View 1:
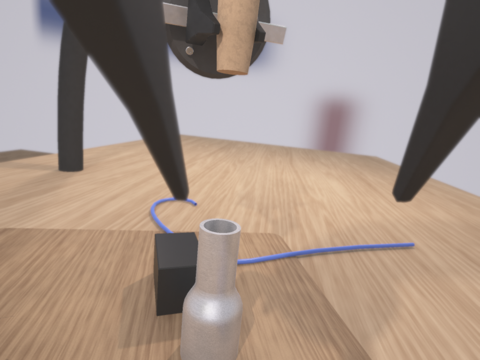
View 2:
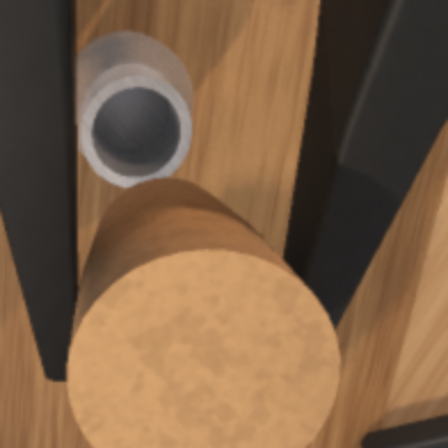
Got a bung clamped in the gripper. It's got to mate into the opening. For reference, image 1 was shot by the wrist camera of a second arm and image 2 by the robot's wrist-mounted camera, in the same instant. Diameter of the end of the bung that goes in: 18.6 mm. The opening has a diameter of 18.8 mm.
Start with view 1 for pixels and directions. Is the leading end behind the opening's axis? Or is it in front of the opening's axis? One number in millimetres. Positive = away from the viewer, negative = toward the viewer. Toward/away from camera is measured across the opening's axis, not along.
-1

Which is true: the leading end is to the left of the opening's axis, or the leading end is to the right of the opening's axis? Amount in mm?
left, 1 mm

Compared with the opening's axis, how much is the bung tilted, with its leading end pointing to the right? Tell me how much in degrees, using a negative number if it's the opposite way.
0
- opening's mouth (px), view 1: (220, 226)
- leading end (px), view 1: (232, 72)
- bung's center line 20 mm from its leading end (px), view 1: (236, 28)
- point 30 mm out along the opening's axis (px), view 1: (225, 174)
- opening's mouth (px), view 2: (136, 133)
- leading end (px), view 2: (162, 245)
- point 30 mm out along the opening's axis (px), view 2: (144, 159)
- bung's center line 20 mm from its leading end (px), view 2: (181, 308)
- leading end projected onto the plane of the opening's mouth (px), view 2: (131, 135)
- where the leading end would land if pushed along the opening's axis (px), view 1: (218, 226)
